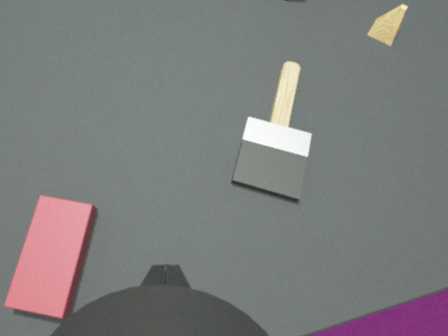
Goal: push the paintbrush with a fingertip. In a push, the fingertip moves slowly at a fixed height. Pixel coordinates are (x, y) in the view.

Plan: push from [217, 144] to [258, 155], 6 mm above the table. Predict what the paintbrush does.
It slides, and turns counterclockwise by about 15° (seen from above).
